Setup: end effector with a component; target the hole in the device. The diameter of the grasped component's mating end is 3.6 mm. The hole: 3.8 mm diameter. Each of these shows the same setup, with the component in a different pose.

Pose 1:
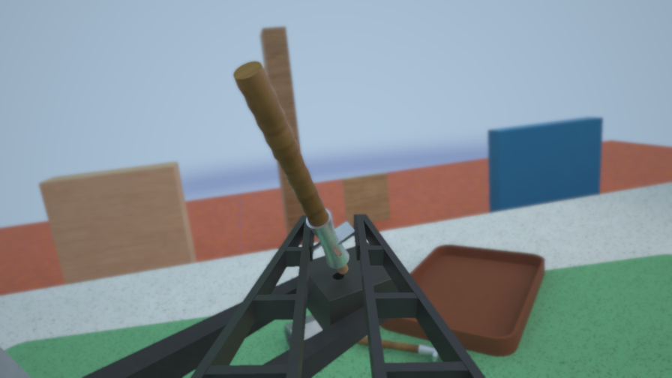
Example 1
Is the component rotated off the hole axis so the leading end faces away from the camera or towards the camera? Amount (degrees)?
Away, 22°
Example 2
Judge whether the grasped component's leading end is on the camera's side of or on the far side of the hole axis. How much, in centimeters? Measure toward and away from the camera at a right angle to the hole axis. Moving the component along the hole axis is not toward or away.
Camera's side, 0.01 cm
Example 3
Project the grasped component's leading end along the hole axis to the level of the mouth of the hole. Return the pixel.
(343, 276)

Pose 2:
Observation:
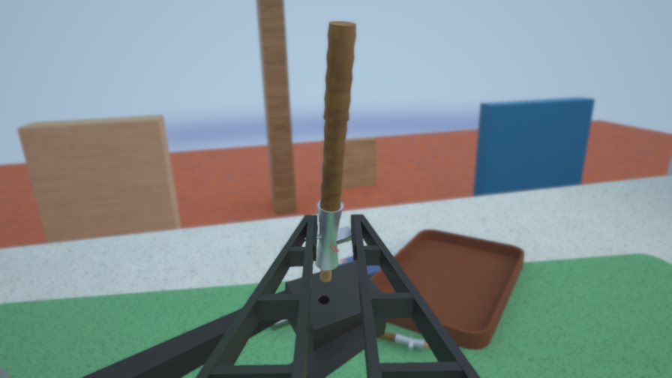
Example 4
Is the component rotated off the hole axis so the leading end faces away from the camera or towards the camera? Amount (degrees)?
0°
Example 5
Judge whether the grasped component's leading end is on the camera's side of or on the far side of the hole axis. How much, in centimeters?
0.00 cm
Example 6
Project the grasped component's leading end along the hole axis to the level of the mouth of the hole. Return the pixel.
(324, 299)

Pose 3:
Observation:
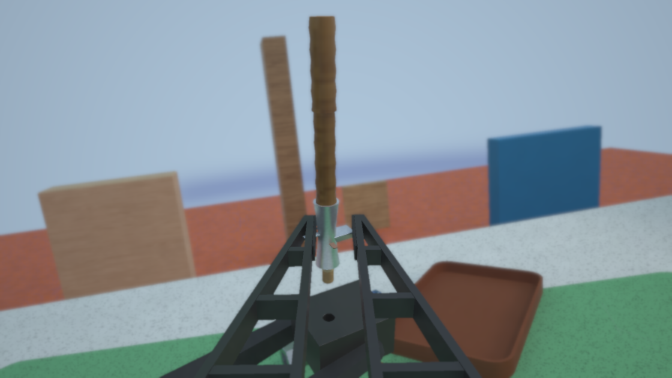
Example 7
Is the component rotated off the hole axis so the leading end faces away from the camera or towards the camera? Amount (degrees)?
0°
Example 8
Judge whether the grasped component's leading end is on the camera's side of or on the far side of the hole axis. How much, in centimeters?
0.00 cm
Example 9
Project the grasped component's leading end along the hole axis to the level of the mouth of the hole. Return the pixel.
(328, 317)

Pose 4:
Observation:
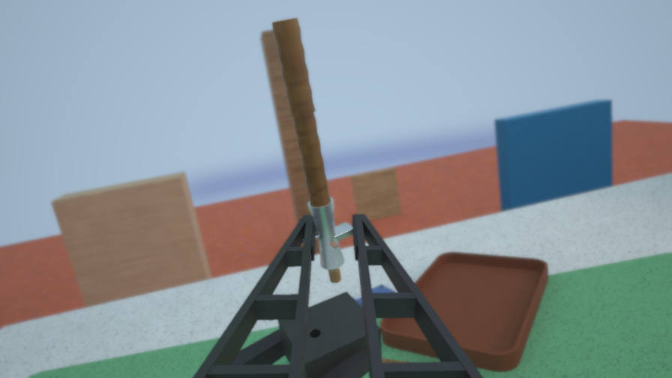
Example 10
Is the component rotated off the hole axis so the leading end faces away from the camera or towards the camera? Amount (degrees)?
Towards, 1°
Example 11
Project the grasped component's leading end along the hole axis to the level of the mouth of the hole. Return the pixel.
(340, 331)

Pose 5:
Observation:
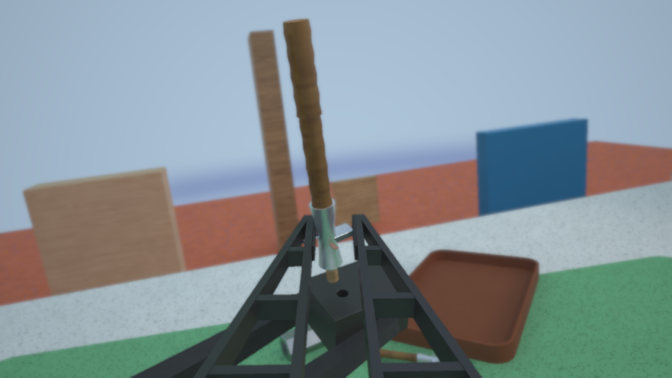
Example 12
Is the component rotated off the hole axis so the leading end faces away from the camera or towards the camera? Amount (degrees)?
Away, 3°
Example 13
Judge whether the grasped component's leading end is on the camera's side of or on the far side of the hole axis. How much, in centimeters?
0.00 cm
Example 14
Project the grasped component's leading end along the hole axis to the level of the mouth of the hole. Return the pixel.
(333, 293)

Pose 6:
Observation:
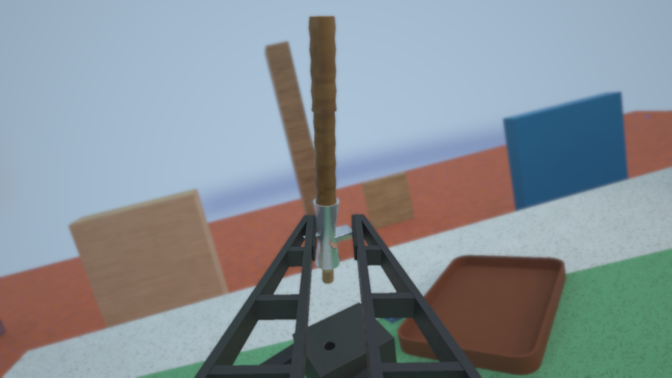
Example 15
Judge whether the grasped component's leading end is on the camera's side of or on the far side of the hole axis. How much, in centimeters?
Far side, 0.03 cm
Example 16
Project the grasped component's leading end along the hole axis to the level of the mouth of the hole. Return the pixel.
(338, 343)

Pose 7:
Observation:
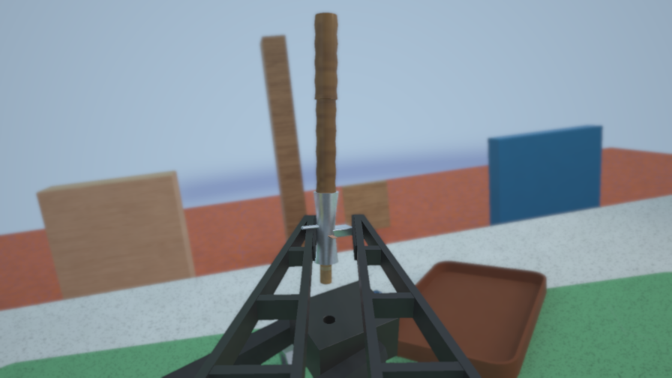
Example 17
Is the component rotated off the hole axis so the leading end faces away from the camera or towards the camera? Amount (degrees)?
Towards, 16°
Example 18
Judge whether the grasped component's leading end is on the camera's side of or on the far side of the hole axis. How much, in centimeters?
Far side, 0.10 cm
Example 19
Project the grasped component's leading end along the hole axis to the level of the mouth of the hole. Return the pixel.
(326, 317)

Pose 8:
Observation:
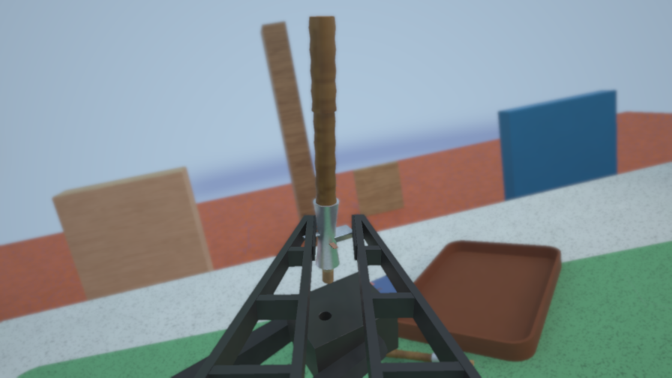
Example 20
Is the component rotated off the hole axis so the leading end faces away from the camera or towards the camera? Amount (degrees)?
Towards, 2°
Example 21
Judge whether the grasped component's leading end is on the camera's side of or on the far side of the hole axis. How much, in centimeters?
Far side, 0.80 cm
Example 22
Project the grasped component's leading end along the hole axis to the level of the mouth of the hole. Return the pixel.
(329, 297)
